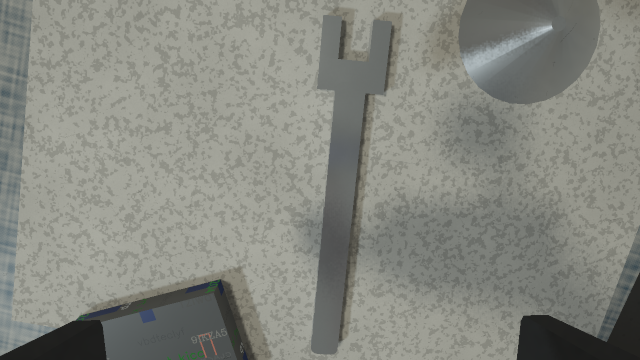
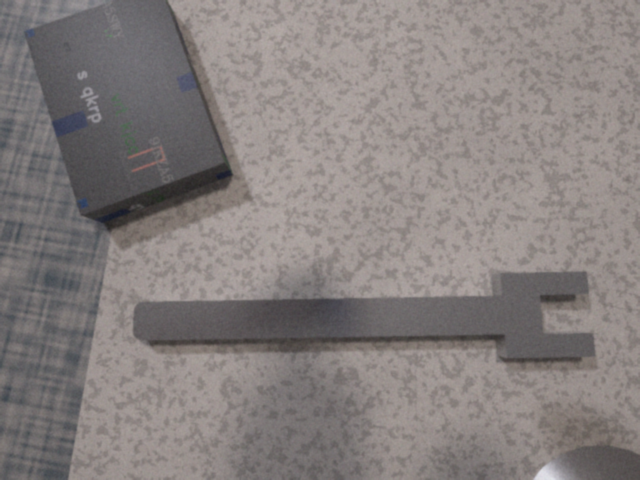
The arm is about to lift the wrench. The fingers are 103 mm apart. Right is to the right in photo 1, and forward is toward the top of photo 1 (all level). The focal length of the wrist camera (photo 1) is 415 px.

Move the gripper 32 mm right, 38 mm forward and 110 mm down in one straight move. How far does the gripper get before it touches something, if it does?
All the way

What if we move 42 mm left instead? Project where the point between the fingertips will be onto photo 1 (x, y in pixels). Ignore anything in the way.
(145, 348)
